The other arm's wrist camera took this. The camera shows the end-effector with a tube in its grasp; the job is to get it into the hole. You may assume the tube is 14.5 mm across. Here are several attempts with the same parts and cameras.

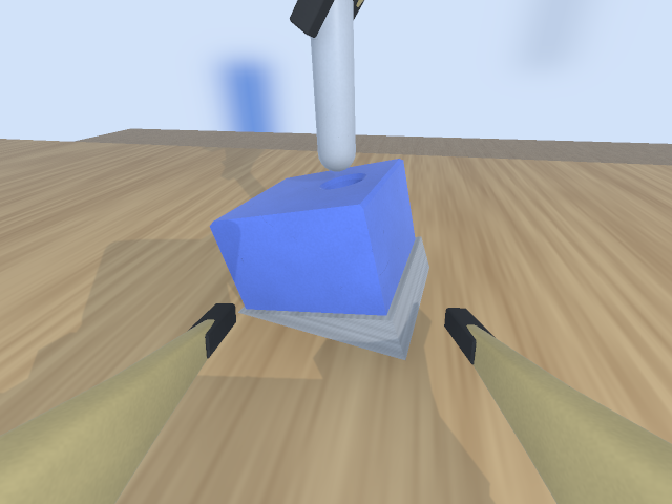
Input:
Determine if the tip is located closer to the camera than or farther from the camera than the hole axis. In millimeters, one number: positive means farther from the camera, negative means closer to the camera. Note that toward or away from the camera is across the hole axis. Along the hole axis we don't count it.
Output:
3
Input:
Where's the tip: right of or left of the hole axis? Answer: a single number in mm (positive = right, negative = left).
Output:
-1
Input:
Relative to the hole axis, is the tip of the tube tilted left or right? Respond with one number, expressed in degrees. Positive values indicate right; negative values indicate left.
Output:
-11.4
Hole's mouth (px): (343, 181)
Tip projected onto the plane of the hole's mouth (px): (339, 180)

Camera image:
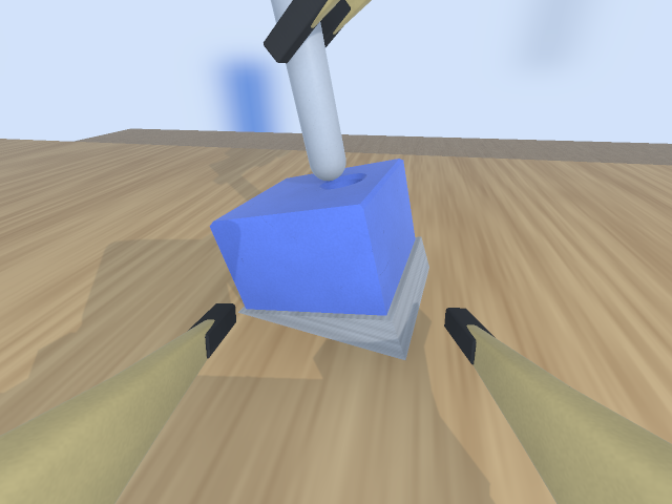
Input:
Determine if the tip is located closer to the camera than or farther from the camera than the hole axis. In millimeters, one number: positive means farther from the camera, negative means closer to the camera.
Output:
6
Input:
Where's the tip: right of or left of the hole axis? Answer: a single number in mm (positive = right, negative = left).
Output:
-4
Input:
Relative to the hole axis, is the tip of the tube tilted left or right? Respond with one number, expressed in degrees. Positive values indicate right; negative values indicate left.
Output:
-2.2
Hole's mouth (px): (343, 181)
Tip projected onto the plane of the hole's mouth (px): (331, 180)

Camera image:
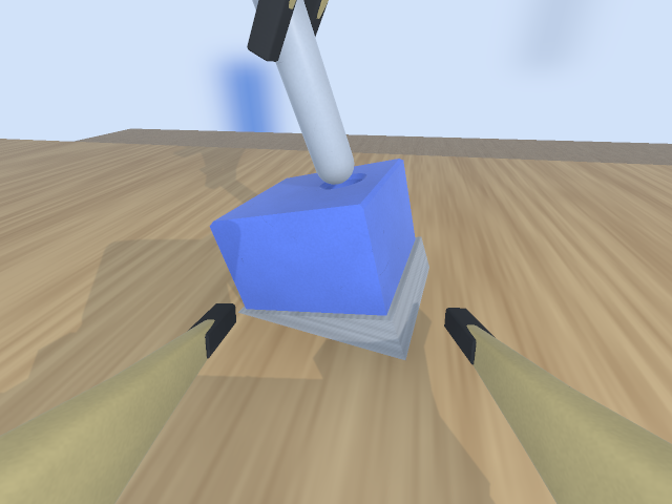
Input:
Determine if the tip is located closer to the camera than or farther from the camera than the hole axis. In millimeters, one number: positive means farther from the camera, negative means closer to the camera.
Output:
-3
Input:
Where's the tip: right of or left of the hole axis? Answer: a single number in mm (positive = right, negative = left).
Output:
-1
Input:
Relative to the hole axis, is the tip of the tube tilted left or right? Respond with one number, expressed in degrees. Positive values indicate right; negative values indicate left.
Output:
5.5
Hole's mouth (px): (343, 181)
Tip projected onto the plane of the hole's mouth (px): (341, 183)

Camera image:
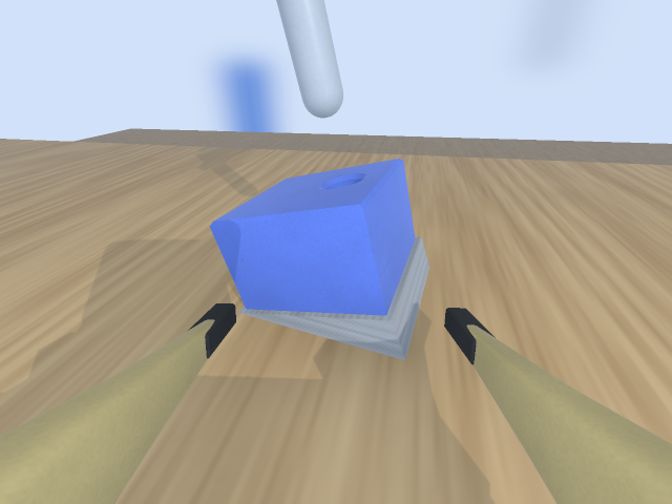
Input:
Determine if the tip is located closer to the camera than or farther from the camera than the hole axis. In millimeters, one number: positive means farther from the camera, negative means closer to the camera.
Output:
0
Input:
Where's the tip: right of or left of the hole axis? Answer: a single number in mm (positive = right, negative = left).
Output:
0
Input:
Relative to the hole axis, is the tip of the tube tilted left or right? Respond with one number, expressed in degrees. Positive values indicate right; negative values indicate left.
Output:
0.0
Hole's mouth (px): (343, 181)
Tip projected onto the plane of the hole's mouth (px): (343, 181)

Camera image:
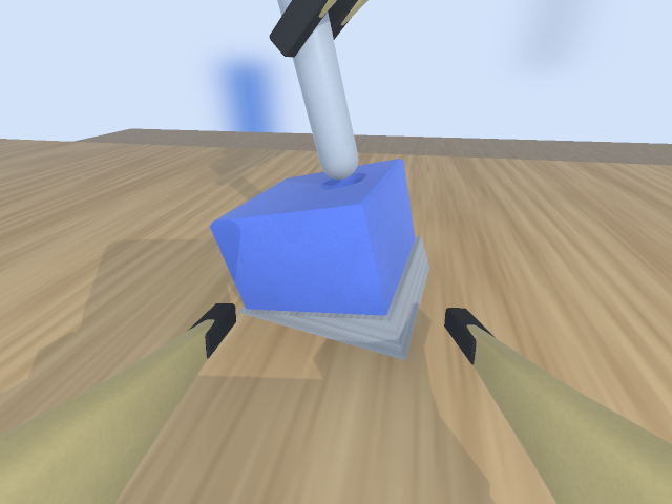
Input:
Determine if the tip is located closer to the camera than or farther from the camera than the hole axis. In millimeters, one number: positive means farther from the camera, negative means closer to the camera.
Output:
0
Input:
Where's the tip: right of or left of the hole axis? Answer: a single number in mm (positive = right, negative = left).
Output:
0
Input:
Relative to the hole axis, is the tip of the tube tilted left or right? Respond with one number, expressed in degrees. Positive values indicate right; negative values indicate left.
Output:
0.1
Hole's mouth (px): (343, 181)
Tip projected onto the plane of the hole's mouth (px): (344, 180)

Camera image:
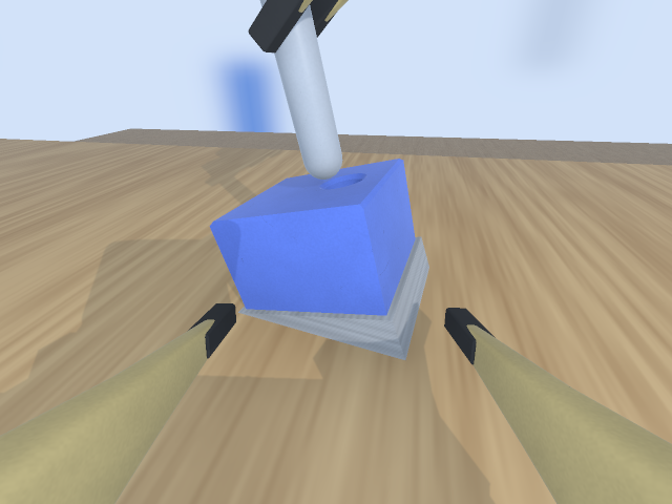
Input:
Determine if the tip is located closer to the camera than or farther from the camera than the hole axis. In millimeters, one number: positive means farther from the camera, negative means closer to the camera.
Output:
-2
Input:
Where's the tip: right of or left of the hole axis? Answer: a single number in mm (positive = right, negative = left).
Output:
-5
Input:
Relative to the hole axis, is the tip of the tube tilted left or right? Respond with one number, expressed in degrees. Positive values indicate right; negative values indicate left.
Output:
-0.8
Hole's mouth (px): (343, 181)
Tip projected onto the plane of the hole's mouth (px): (329, 185)
